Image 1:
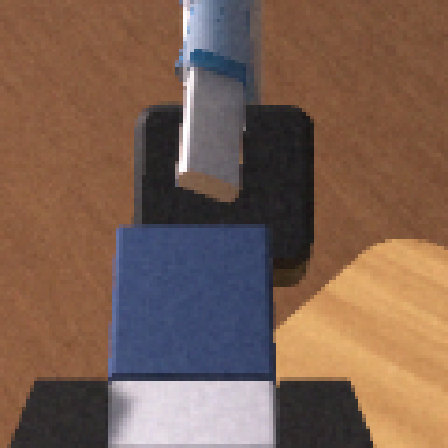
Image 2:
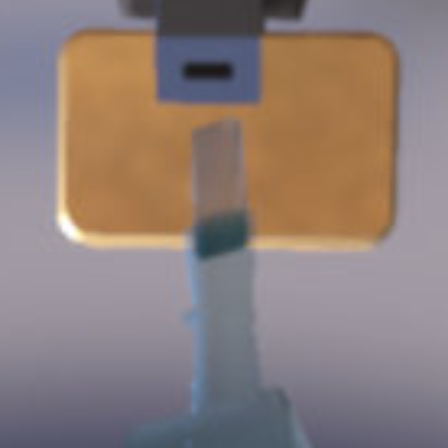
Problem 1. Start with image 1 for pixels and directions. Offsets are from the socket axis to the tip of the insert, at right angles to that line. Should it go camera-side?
Yes.

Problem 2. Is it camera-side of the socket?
No.

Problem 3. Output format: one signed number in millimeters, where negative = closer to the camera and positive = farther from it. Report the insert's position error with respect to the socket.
1.9

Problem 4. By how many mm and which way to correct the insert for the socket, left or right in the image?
1.1 mm left

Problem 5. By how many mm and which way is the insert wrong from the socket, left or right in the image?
1.1 mm right

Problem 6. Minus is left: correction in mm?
-1.1 mm

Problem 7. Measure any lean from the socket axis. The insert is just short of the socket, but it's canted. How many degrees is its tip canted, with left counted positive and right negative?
+3°
